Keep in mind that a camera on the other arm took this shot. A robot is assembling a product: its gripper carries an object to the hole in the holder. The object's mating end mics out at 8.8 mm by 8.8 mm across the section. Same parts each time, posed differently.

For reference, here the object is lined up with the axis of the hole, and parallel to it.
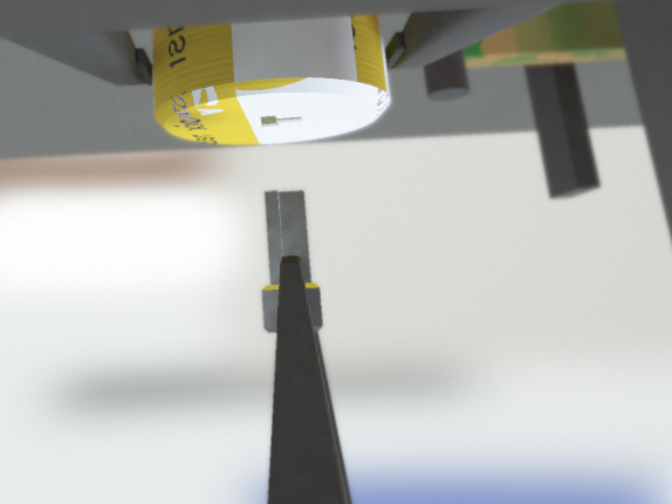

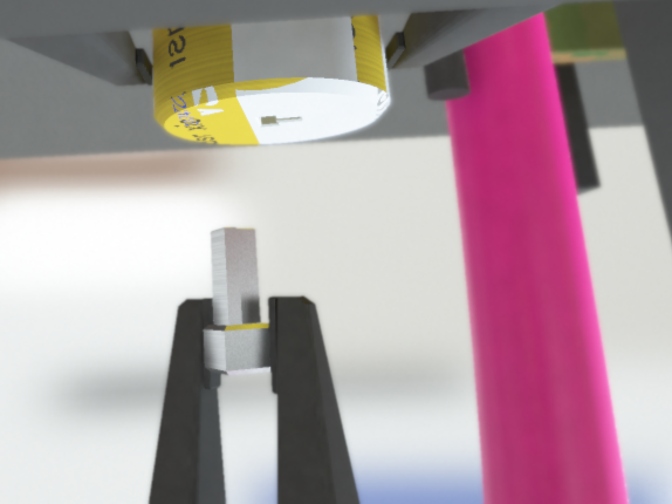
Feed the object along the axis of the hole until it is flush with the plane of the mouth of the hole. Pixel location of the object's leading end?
(229, 123)

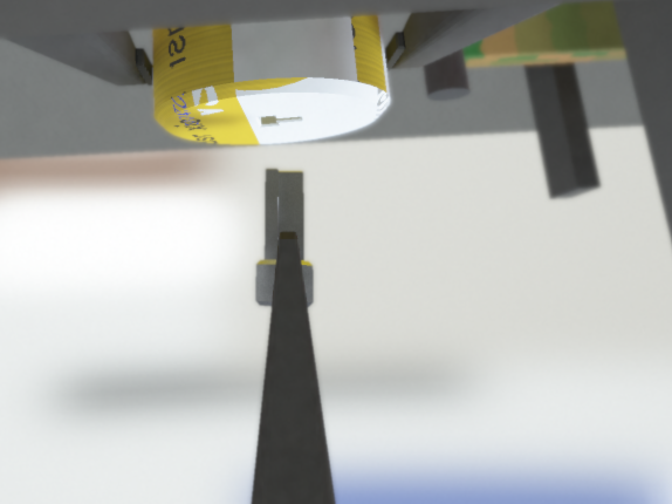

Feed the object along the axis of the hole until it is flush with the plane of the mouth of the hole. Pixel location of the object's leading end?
(281, 122)

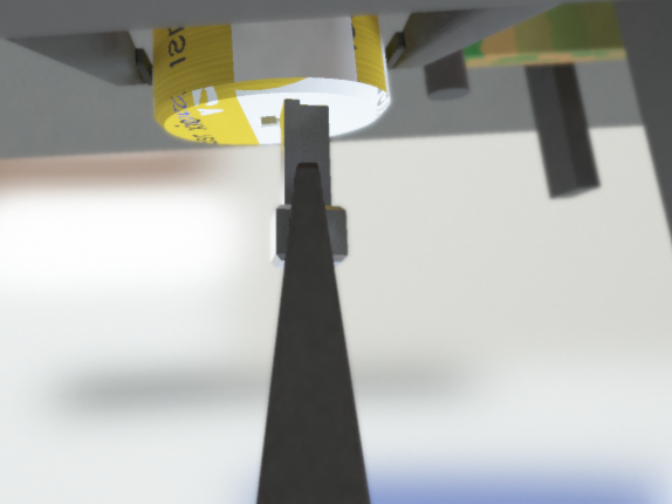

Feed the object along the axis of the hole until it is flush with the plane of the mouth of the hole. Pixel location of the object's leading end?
(302, 84)

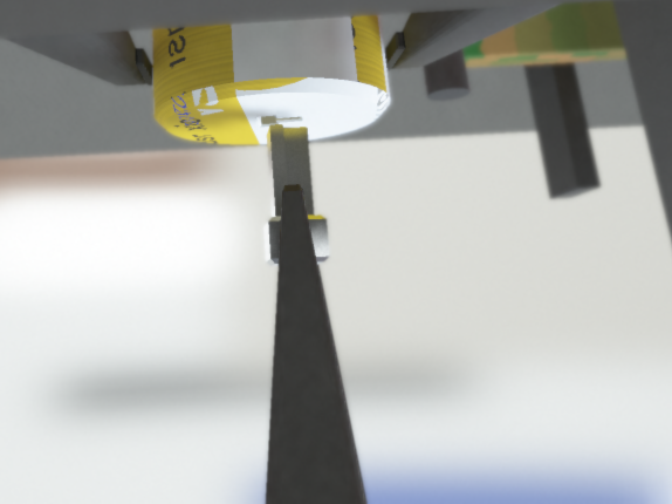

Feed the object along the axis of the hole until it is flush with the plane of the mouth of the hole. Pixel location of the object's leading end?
(286, 115)

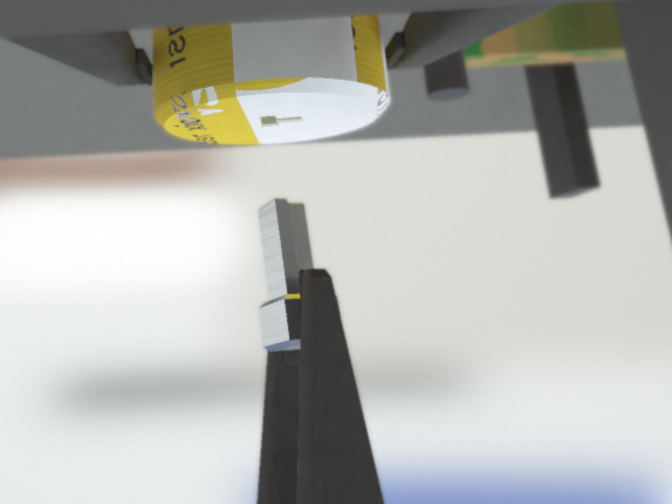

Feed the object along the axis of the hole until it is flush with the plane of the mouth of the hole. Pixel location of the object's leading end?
(277, 116)

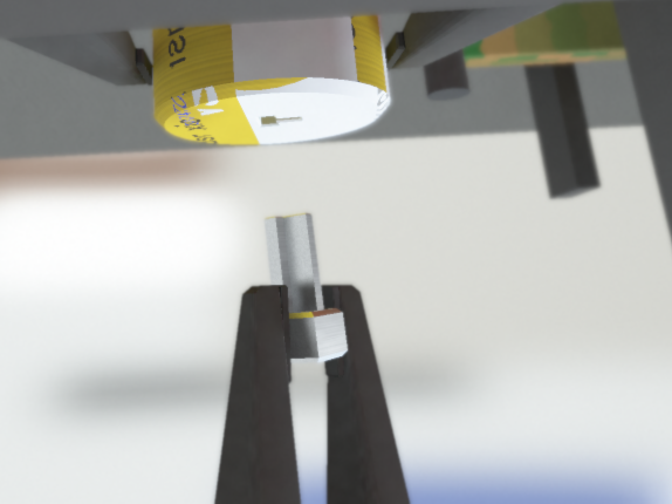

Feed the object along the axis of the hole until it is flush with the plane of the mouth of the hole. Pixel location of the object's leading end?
(284, 117)

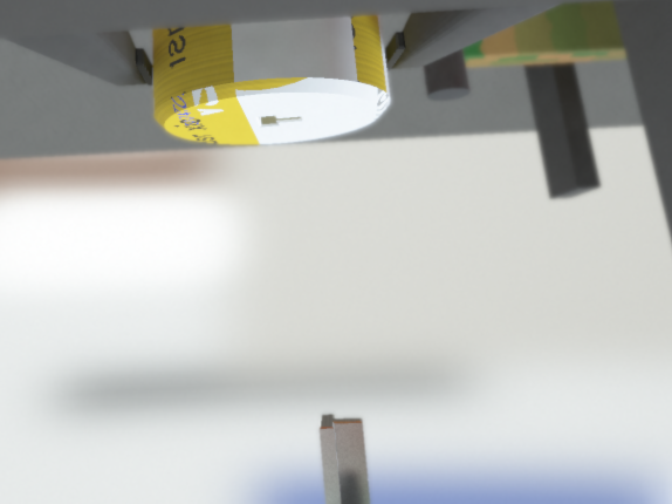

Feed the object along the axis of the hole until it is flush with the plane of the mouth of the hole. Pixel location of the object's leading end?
(314, 118)
